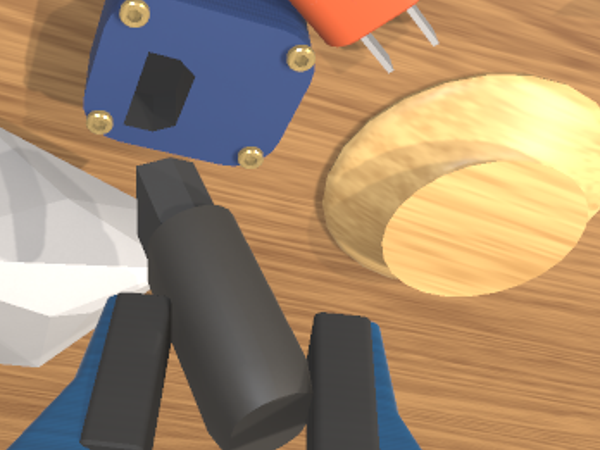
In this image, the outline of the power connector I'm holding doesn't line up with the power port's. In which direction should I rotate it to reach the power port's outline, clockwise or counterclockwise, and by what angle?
Clockwise, 17°.

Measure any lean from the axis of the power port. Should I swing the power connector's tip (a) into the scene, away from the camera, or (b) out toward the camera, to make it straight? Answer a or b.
a

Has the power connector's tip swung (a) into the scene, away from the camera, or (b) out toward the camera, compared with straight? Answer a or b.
b

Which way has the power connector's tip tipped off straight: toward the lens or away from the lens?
Toward the lens, by 6°.

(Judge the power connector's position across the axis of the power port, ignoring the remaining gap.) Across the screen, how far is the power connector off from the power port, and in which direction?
1.3 mm to the right

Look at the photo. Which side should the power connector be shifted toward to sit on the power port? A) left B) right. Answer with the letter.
A

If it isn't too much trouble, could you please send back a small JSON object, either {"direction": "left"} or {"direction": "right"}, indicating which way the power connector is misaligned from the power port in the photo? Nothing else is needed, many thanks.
{"direction": "right"}

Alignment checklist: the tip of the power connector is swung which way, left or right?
left

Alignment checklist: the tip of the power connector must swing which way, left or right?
right

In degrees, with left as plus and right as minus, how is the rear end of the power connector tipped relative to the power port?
-20°

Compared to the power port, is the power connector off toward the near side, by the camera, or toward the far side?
Toward the near side, 4.0 mm.

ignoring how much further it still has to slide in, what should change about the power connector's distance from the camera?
make it farther

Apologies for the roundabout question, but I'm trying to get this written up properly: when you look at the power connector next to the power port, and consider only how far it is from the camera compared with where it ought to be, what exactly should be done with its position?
Move it farther from the camera
